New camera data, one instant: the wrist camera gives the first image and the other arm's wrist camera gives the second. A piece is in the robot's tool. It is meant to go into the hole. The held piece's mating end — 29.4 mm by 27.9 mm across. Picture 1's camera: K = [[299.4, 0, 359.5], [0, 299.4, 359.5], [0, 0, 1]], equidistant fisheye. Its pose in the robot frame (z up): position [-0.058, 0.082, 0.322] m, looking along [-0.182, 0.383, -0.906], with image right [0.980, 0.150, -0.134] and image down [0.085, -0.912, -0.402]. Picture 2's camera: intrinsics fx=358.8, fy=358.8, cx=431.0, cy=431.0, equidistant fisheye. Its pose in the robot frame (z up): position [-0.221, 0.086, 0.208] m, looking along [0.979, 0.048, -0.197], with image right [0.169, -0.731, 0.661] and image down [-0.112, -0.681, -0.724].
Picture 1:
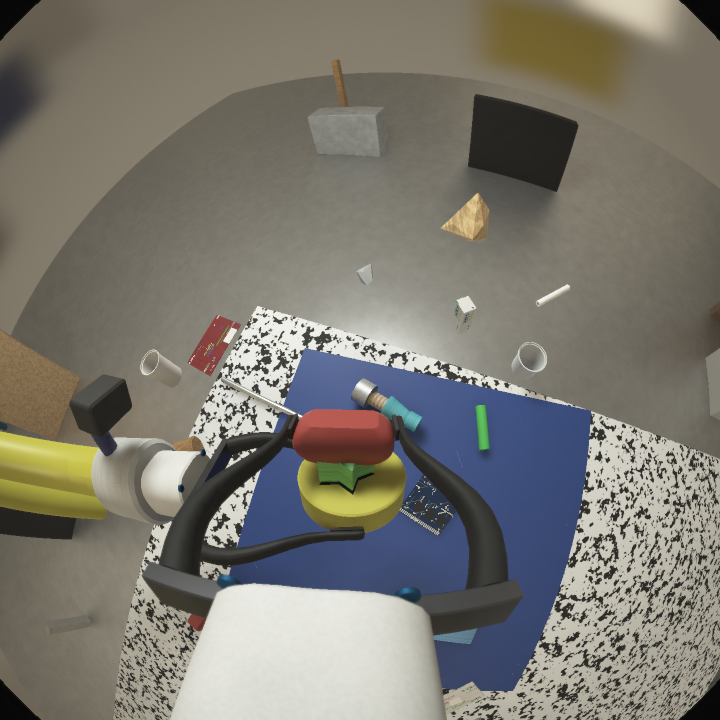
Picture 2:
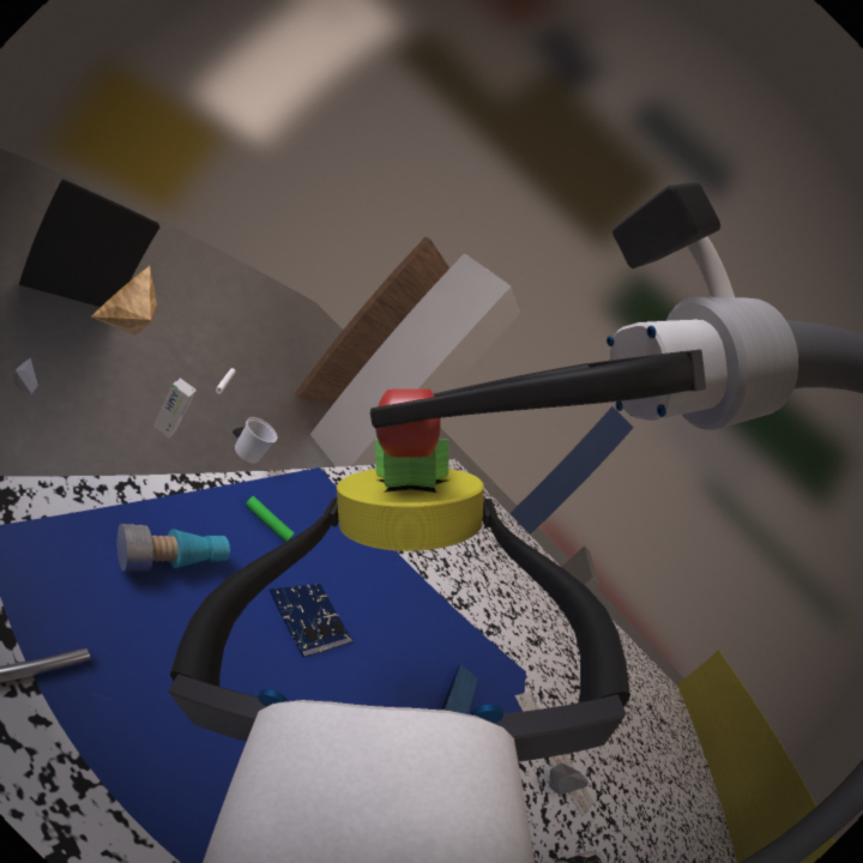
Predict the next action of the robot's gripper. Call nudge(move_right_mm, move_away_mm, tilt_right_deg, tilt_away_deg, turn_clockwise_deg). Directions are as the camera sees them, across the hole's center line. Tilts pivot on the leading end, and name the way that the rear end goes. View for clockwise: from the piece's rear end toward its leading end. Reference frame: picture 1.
nudge(0.0, -0.1, 0, 0, 0)
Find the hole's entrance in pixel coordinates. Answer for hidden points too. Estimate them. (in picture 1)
(345, 473)
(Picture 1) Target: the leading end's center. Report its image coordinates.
(345, 470)
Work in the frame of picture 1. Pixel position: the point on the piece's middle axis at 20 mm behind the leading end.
(344, 442)
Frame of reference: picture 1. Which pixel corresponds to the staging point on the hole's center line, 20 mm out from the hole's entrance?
(344, 445)
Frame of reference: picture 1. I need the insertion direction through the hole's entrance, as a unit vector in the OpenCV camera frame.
[0.00, 0.91, 0.42]
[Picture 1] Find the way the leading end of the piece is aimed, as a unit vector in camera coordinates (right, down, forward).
[0.00, 0.91, 0.41]
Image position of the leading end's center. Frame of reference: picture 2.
(411, 479)
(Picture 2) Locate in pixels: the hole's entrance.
(412, 483)
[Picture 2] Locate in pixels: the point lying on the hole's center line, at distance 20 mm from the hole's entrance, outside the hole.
(411, 432)
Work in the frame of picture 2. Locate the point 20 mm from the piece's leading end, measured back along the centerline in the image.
(411, 428)
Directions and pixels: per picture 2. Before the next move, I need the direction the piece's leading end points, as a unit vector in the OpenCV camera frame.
[0.00, 0.99, 0.12]
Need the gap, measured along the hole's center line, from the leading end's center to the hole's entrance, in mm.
1.7
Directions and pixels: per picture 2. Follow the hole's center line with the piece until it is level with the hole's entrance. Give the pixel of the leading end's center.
(411, 483)
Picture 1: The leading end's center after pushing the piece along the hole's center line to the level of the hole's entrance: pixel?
(345, 473)
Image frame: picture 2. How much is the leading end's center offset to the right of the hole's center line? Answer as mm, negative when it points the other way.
-0.1
